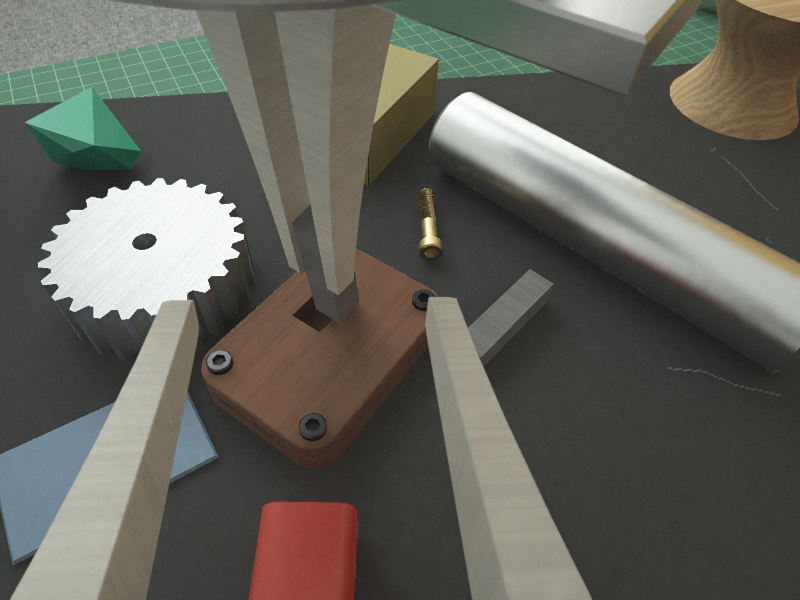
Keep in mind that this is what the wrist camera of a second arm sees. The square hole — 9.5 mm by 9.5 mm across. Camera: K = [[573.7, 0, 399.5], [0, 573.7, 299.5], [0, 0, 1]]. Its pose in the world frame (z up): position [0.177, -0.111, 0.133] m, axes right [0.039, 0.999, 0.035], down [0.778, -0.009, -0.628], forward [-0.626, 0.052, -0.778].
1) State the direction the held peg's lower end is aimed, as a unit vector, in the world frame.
[-0.10, 0.07, -0.99]
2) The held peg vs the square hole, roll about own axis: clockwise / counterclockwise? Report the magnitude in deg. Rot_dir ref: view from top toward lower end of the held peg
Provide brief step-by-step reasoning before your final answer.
Across its lower end, its midline runs from (328, 316) to (347, 294)
Matched to the square hole, that would run from (328, 316) to (347, 294)
So it's rolled about 0°
Answer: 0 deg
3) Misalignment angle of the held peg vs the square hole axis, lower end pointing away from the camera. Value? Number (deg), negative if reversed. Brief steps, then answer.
If it were straight, the held peg would be seen about 38° from end-on
It's seen about 34° from end-on
Its top leans 38 - 34 = 4° closer to the camera, so its lower end points farther from the camera
Answer: +4
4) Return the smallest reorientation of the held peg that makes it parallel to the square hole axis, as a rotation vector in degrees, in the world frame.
[-4, -6, 0]
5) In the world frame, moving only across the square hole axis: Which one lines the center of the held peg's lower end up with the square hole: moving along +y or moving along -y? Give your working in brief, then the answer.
Move right ≈ -5.5 mm, along [-0.12, 0.99, 0.00]
Move farther from the camera ≈ -1.1 mm, along [-0.99, -0.12, 0.00]
y: -5.5 × 0.99 + -1.1 × -0.12 = -5.3 mm
Answer: -y
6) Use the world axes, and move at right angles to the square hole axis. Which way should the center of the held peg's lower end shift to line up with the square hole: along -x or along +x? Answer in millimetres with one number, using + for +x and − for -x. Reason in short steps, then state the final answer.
Move right ≈ -5.5 mm, along [-0.12, 0.99, 0.00]
Move farther from the camera ≈ -1.1 mm, along [-0.99, -0.12, 0.00]
x: -5.5 × -0.12 + -1.1 × -0.99 = 1.7 mm
Answer: +1.7
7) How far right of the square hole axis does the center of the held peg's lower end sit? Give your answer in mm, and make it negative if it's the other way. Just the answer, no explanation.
+5.5
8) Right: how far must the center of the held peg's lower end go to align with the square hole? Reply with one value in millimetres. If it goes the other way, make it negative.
-5.5
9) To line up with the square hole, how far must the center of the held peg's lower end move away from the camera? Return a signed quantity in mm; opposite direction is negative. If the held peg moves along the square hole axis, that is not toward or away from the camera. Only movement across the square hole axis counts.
-1.1
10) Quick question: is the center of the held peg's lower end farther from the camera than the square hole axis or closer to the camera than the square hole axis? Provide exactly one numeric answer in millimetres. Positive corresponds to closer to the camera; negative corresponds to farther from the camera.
-1.1
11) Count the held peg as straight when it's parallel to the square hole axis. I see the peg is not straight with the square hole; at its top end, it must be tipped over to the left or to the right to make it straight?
It must be tipped to the right.
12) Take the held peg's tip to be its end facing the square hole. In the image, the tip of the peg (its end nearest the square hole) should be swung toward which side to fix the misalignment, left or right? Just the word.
left
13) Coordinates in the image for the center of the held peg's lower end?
(337, 305)
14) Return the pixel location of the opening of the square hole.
(317, 312)
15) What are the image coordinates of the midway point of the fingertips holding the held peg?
(321, 276)
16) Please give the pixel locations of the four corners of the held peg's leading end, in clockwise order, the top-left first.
(335, 287), (359, 301), (340, 323), (316, 309)
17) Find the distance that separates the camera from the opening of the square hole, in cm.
15.4 cm
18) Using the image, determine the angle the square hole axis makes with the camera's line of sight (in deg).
38
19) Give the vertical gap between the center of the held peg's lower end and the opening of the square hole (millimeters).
0.7
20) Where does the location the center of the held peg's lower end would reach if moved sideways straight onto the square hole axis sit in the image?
(317, 310)
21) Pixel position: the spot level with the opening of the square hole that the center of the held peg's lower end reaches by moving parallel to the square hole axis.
(337, 306)
